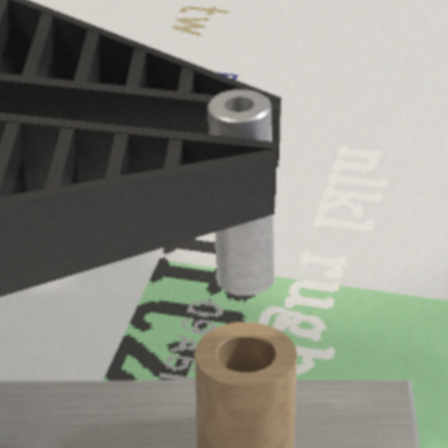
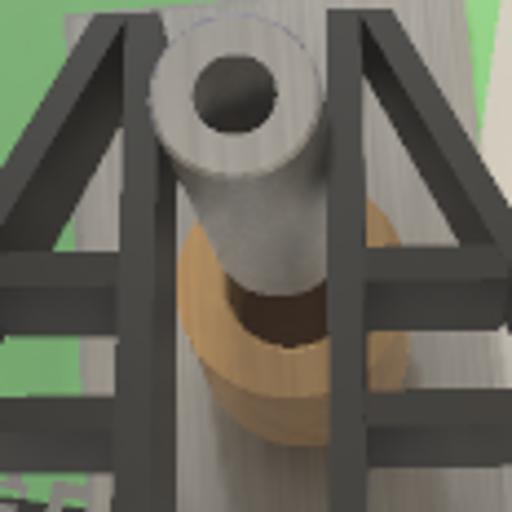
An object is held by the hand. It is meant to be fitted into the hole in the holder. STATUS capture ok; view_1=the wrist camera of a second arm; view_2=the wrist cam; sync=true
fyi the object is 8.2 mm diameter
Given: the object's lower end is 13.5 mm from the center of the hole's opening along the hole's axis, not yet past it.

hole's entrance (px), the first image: (245, 353)
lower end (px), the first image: (245, 278)
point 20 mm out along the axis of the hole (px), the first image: (246, 239)
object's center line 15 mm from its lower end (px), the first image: (242, 186)
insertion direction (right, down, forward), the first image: [-0.01, 0.73, 0.68]
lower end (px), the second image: (280, 227)
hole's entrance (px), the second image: (291, 282)
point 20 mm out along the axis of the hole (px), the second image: (272, 196)
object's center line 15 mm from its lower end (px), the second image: (257, 161)
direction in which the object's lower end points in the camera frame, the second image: [0.03, 0.25, 0.97]
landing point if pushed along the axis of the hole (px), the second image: (292, 283)
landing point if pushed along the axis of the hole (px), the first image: (245, 353)
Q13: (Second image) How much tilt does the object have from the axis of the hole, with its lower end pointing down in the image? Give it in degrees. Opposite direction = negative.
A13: -2.1
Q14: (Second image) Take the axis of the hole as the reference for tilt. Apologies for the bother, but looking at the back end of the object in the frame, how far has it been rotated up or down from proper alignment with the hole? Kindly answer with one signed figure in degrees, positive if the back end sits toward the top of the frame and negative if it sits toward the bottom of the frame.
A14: -2.1°
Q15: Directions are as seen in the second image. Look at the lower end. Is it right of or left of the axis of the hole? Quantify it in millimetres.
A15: 0.1 mm right
